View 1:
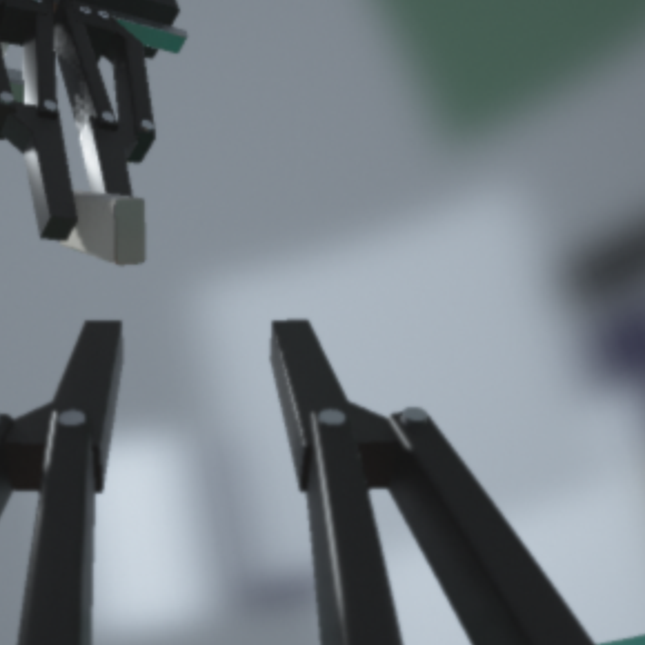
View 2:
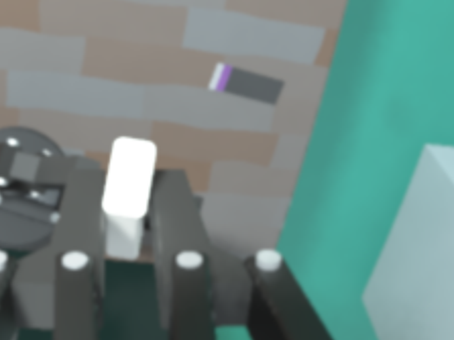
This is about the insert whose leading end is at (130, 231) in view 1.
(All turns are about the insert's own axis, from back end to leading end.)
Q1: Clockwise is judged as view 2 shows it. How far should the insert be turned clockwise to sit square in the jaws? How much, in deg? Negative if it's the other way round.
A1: -10

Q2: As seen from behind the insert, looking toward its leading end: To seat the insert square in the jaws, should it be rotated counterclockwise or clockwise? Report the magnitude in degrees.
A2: counterclockwise, 10°

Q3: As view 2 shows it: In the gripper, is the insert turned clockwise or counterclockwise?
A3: clockwise
